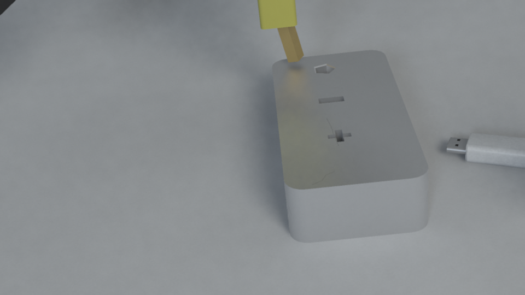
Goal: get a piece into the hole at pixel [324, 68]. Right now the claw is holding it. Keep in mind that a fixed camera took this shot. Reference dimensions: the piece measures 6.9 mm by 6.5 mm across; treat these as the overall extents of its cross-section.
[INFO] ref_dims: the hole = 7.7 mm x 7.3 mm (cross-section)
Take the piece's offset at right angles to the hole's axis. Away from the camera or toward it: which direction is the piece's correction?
Toward the camera.
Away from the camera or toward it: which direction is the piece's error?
Away from the camera.
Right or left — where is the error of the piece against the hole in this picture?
Left
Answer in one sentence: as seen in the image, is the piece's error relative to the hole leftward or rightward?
Its error is leftward.
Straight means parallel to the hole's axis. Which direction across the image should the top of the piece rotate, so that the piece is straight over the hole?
Right
